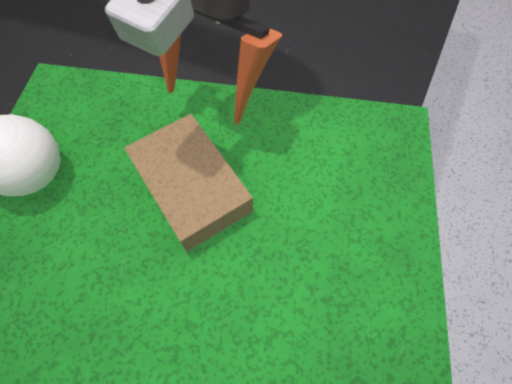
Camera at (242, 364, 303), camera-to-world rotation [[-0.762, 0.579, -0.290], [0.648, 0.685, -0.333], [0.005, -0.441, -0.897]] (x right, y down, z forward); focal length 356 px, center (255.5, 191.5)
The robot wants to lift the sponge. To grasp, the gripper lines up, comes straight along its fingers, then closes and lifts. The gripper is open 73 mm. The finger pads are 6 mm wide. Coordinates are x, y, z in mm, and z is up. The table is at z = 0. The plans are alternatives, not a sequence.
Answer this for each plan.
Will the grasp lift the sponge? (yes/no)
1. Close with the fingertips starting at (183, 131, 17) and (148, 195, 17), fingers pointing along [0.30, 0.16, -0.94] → no
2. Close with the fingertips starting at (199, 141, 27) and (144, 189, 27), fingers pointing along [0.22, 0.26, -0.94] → no
